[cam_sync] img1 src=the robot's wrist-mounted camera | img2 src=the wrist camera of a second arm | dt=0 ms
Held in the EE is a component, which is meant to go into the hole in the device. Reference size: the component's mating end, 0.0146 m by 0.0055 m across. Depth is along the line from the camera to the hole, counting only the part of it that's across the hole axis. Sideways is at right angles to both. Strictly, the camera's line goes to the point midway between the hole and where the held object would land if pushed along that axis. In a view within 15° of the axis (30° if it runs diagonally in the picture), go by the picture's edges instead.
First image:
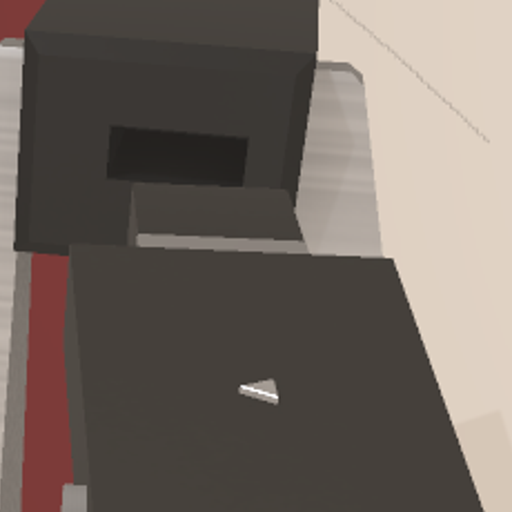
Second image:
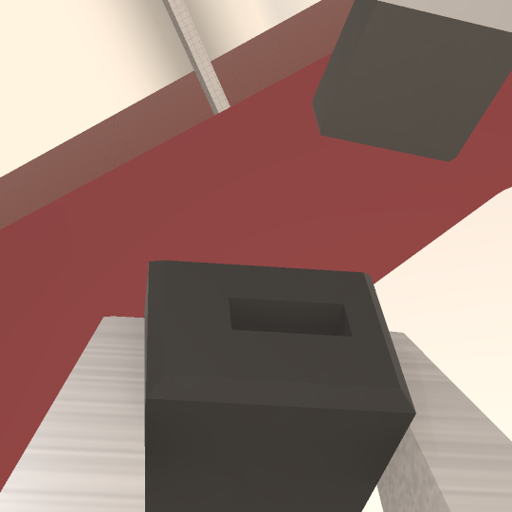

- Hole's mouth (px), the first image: (176, 158)
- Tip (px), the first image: (206, 212)
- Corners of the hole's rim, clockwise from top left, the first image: (110, 125), (249, 137), (242, 191), (106, 178)
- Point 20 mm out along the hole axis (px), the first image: (160, 216)
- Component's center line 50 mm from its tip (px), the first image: (261, 476)
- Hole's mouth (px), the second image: (289, 316)
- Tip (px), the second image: (380, 134)
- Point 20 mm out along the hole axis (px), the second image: (330, 178)
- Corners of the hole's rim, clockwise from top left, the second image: (228, 297), (343, 304), (352, 336), (231, 329)
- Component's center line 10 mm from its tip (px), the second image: (429, 40)
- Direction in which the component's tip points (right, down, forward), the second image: [-0.20, 0.65, 0.73]
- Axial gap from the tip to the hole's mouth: 2.4 cm
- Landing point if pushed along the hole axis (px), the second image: (322, 306)
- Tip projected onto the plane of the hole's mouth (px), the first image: (220, 141)

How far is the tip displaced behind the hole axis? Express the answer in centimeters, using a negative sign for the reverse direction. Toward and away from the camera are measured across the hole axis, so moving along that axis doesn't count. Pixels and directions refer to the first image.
-0.3

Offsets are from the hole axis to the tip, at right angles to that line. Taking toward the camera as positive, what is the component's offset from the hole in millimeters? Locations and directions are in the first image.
3 mm

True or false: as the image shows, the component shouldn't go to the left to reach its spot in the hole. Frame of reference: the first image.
False

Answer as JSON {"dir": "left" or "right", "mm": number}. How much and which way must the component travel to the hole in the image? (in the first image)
{"dir": "left", "mm": 4}

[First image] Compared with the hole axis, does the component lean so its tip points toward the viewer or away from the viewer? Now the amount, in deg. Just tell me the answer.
Toward, 1°

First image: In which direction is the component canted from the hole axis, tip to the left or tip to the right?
Left

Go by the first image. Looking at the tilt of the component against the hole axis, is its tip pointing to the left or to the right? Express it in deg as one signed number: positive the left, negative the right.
9
